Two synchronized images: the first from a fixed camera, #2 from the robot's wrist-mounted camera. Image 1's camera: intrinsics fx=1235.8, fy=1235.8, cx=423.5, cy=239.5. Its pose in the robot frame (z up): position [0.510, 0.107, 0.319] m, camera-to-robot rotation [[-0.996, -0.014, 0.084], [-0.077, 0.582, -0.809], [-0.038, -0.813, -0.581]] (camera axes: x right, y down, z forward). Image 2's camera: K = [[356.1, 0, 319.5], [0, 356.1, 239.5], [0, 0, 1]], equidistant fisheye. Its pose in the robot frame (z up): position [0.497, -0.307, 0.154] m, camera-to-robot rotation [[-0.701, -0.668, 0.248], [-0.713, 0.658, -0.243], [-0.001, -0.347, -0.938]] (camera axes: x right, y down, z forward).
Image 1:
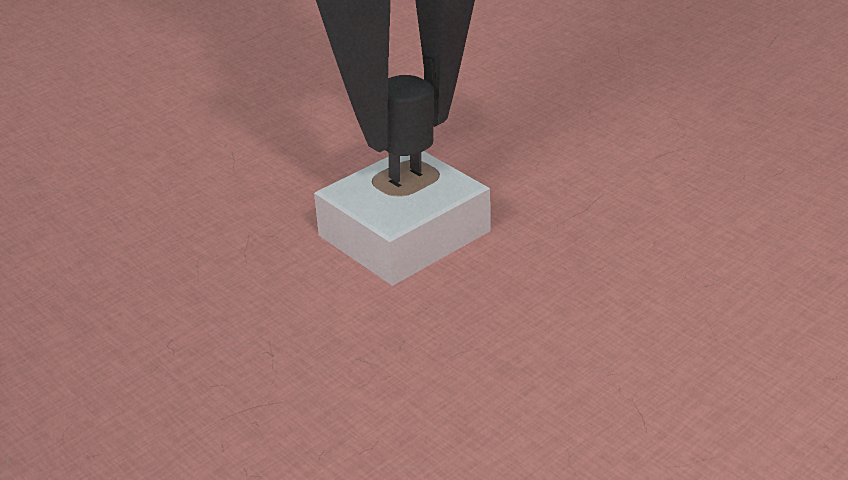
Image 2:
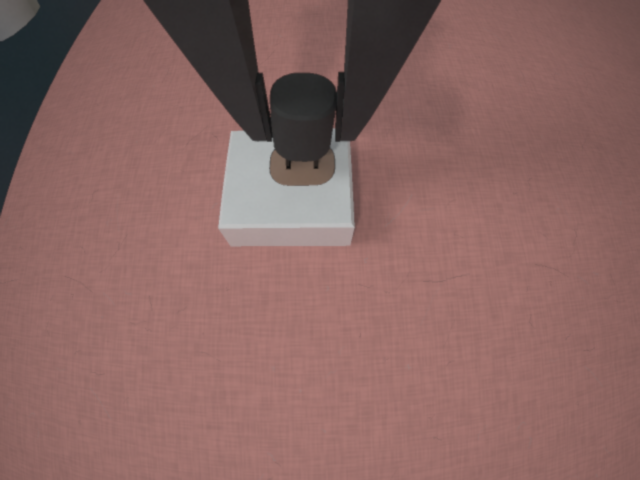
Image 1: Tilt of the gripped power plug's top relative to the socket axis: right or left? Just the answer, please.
right
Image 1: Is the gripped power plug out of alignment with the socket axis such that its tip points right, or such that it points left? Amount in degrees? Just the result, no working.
3° left
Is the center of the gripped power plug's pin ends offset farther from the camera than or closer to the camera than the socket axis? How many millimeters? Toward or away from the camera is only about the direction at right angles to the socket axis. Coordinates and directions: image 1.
0.0 mm
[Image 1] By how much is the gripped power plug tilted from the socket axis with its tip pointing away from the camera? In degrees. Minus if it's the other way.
-2
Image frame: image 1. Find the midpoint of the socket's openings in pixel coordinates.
(405, 177)
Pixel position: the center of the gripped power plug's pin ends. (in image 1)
(405, 175)
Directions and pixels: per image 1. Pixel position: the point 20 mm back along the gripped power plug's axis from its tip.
(404, 136)
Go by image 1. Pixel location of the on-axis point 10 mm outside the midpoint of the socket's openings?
(404, 159)
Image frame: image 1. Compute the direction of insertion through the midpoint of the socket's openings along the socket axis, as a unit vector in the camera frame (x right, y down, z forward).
[0.04, 0.81, 0.58]
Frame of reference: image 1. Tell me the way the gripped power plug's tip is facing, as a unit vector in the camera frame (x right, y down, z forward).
[-0.01, 0.84, 0.55]
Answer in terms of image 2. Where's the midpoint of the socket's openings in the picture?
(302, 162)
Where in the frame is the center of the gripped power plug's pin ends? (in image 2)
(301, 160)
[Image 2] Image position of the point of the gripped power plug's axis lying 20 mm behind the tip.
(302, 134)
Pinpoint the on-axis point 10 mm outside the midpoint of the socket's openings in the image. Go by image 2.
(301, 150)
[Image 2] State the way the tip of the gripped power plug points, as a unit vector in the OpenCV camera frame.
[-0.06, 0.35, 0.94]
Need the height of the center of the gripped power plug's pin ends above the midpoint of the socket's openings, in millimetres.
1.4
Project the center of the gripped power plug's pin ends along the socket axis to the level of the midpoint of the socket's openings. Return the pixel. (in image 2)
(301, 162)
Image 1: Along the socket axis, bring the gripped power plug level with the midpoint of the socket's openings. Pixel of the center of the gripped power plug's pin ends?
(405, 178)
